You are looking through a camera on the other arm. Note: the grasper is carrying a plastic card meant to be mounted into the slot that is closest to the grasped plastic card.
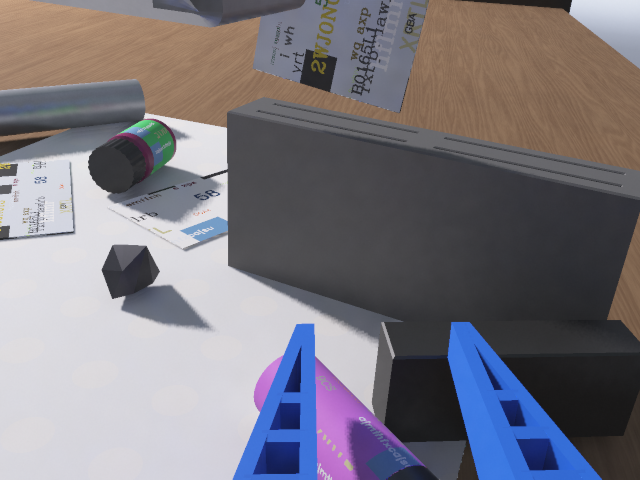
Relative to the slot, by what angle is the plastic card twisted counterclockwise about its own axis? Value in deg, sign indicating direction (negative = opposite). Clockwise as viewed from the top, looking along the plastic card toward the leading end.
1
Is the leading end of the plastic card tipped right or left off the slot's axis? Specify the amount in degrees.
left, 8°
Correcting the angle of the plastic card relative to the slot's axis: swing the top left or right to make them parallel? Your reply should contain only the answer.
left
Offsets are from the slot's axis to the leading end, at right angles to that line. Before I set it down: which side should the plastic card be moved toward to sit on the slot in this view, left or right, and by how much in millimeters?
Right, 2.4 millimeters
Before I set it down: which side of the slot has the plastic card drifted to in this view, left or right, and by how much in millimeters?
Left, 2.4 millimeters
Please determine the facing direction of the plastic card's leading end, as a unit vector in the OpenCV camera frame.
[-0.20, 0.89, 0.40]
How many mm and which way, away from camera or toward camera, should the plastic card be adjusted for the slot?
1.8 mm toward the camera.
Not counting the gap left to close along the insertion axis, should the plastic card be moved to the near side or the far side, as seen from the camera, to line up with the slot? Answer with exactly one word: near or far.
near
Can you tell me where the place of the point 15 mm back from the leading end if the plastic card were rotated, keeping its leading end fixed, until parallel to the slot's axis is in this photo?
[326, 43]
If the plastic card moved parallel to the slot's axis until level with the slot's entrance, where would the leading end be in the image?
[321, 123]
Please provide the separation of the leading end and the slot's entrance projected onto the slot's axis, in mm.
11.1 mm
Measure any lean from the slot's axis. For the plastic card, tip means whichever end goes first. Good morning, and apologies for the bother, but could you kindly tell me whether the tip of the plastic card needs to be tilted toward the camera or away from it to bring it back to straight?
Away
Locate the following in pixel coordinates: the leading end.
[323, 90]
